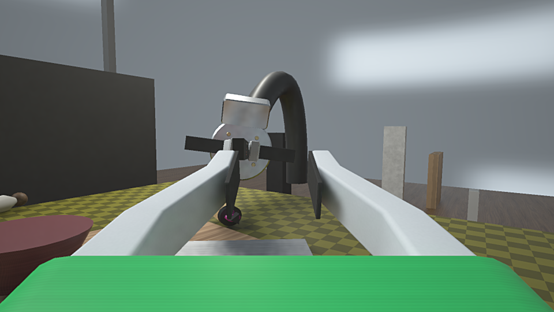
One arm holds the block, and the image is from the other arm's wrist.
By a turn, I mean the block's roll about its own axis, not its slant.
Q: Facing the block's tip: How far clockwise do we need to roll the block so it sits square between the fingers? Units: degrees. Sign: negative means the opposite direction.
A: 7
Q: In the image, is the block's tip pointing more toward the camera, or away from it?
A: toward
